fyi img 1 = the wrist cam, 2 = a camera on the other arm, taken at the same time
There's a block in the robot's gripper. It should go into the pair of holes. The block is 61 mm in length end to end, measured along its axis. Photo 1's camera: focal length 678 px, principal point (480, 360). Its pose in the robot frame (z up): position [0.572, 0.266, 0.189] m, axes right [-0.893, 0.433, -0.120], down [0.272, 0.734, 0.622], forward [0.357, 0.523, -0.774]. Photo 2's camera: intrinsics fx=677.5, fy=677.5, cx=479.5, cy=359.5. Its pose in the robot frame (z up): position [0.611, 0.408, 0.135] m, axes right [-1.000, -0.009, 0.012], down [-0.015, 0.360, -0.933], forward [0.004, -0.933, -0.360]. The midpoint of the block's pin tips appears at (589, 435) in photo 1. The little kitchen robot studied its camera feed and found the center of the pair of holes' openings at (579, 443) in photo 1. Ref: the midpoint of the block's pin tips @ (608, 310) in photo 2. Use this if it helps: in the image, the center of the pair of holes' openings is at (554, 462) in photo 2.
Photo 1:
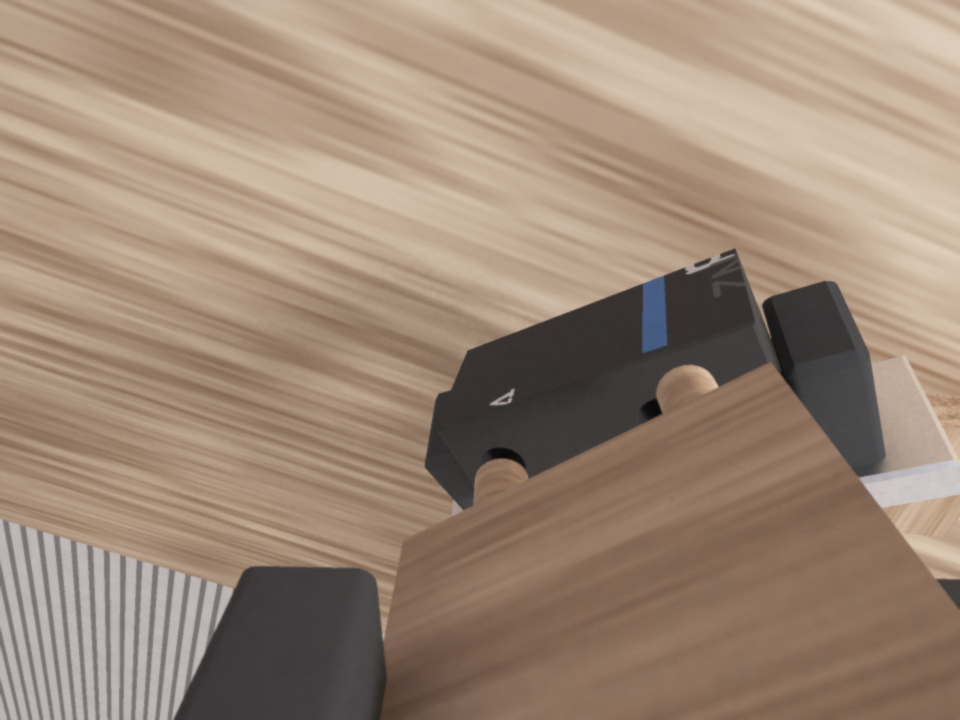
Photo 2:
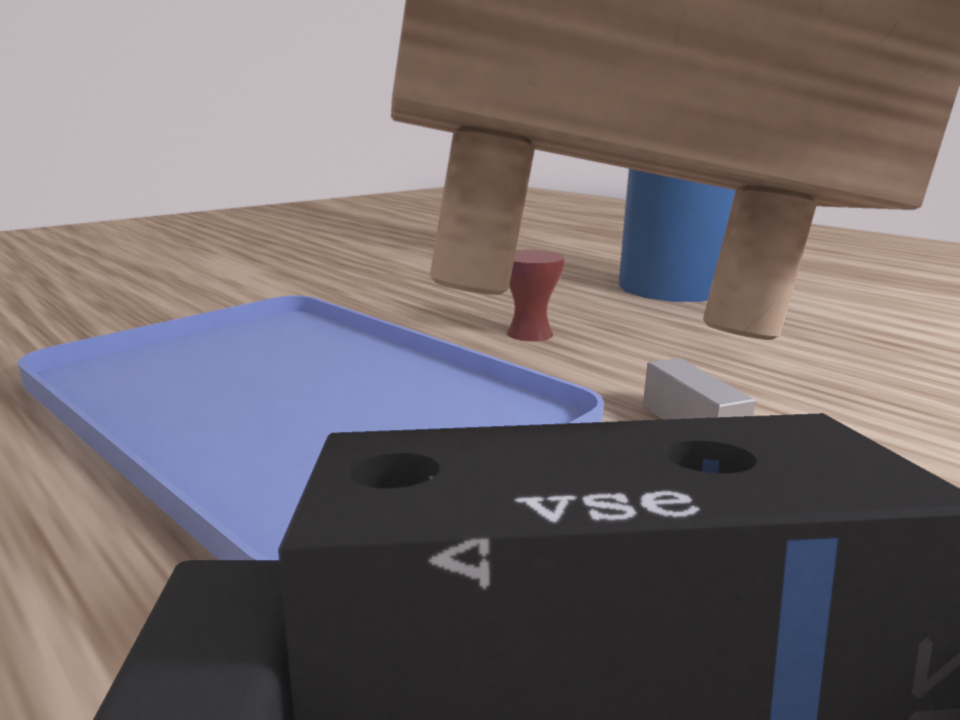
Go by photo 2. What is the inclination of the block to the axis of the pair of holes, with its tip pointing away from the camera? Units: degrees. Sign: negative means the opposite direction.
-3
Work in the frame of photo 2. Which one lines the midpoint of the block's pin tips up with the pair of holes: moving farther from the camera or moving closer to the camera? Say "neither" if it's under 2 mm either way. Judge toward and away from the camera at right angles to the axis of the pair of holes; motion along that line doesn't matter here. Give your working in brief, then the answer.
Photo 2: tip at (608, 310), pair of holes at (554, 462)
Photo 1: tip at (589, 435), pair of holes at (579, 443)
Let g be the gap along the axis, d the offset away from photo 2's camera, and s the offset to the right in photo 2
s ≈ 5.3 mm
In photo 2 it looks 16.8 mm out along the axis: 0.93 g + 0.38 d - 0.02 s = 16.8
In photo 1 it looks -1.4 mm out along the axis: 0.63 g - 0.74 d - 0.24 s = -1.4
Solving: g = 13.4 mm, d = 11.6 mm
Final answer: Closer
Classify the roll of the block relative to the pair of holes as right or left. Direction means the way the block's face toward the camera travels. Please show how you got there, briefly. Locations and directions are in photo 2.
Across its tip, its midline runs from (430, 281) to (771, 337)
Matched to the pair of holes, that would run from (429, 279) to (777, 339)
So it's rolled about 4° right
Final answer: Right
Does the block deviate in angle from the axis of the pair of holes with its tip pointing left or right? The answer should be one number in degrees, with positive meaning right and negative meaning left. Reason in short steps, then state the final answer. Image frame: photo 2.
Tip at (608, 310)
30 mm back along its center line: (673, 20)
If it were straight, that would be at (616, 14)
The difference has a component of 58.3 px right
At about 10.21 px/mm, that's 58.3 / 10.21 = 5.7 mm
Its tail end leans asin(5.7 / 30) = 11° that way, so its tip points left
Final answer: -11
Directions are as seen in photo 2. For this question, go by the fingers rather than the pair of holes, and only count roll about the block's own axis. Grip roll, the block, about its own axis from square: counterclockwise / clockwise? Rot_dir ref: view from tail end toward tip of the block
Counterclockwise
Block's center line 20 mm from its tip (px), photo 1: (606, 522)
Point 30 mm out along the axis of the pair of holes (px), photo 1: (561, 574)
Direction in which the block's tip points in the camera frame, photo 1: [0.03, -0.45, 0.89]
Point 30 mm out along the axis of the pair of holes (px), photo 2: (557, 148)
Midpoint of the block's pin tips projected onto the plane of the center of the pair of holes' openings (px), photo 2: (605, 425)
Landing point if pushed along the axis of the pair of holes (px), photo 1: (595, 386)
